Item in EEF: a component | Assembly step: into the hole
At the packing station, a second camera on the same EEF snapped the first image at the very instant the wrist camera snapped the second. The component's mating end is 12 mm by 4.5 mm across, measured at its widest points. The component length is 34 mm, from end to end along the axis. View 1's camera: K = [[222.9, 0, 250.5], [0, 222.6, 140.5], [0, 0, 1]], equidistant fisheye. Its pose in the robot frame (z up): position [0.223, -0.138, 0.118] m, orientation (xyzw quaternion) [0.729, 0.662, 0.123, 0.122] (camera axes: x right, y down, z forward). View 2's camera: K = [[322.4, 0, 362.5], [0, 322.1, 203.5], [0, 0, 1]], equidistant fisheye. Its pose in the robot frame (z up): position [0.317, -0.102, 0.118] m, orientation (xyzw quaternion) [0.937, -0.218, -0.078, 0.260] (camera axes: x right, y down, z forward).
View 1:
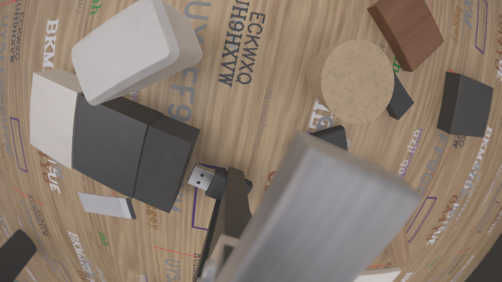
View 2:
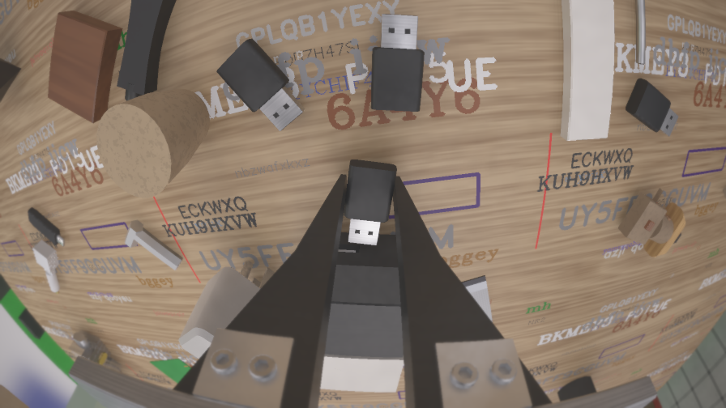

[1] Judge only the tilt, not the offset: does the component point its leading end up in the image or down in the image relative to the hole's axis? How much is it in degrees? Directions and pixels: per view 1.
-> 1.7 deg up

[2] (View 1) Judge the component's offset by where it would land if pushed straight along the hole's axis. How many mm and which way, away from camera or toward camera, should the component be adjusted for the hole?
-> 3.9 mm toward the camera.

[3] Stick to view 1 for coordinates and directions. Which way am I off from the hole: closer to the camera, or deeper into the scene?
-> Deeper into the scene.

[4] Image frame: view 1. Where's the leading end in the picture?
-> (191, 172)

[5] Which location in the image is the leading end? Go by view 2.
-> (362, 241)

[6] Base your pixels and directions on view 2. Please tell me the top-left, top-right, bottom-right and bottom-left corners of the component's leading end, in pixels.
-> (348, 236), (376, 239), (376, 245), (347, 242)

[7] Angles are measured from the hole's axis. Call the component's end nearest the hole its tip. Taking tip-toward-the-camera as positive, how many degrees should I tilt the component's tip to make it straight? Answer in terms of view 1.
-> -6.5 degrees

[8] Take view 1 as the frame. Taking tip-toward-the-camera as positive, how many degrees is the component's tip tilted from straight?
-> 6.5 degrees

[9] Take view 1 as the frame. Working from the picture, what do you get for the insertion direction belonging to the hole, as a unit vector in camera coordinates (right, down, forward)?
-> [-0.92, -0.37, -0.15]

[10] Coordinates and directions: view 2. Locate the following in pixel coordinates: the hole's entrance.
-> (344, 248)

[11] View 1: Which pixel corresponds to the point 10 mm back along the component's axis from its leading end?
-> (207, 179)

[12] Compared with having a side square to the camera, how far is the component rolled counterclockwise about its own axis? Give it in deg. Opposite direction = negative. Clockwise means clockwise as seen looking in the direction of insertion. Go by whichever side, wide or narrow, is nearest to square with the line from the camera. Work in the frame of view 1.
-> 31.3

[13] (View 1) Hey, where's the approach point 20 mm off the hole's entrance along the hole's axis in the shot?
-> (222, 172)

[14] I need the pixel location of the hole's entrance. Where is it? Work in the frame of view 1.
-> (188, 159)

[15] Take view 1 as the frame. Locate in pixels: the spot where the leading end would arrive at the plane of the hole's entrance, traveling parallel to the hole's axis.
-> (184, 170)

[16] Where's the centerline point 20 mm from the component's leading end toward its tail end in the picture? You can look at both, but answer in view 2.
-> (368, 198)

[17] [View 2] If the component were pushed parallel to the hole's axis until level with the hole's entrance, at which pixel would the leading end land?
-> (362, 248)

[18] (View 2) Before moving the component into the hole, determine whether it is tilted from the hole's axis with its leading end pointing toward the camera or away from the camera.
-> toward
